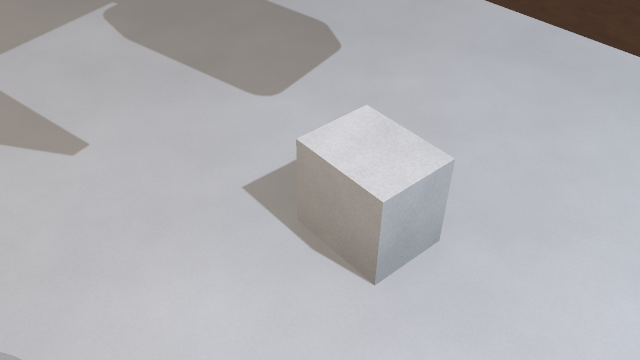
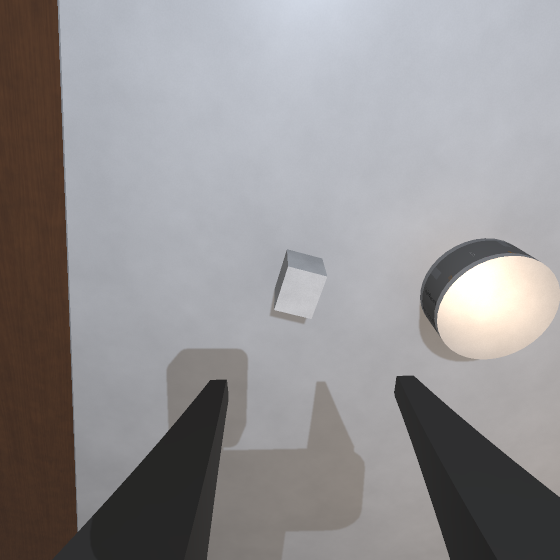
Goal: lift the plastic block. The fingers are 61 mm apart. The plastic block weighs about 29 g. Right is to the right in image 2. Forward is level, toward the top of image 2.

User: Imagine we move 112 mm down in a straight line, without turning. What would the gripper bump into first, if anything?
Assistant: Nothing
